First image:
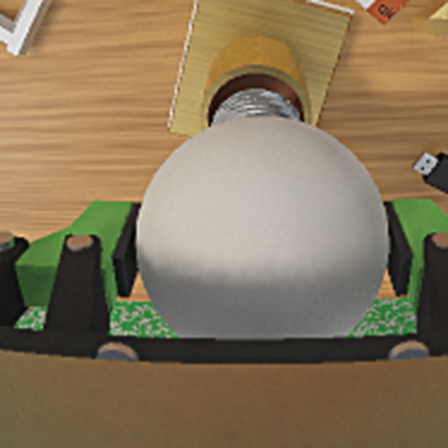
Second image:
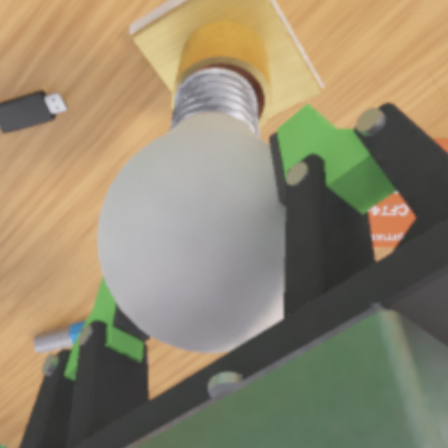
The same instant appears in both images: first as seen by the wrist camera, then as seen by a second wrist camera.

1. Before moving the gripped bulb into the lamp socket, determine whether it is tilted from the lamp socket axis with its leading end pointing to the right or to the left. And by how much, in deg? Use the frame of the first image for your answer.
Left, 1°

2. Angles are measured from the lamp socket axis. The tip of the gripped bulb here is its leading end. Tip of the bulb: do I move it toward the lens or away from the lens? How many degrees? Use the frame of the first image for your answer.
Toward the lens, 2°

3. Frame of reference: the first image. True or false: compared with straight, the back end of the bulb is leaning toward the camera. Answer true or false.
true
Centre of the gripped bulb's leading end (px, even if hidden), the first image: [256, 130]
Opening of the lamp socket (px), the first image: [255, 118]
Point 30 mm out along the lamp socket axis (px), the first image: [255, 169]
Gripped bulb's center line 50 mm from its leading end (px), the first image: [261, 225]
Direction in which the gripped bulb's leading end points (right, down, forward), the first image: [-0.02, -0.38, 0.93]
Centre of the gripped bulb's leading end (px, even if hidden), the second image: [215, 102]
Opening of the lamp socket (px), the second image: [221, 102]
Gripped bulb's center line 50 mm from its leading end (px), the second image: [209, 216]
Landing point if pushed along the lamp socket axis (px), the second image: [216, 98]
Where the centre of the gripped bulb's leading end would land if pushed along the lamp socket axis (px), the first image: [256, 126]

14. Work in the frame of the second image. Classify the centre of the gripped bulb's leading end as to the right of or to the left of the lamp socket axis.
Left

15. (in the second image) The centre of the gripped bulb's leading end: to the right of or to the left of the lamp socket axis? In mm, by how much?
Left, 1.9 mm
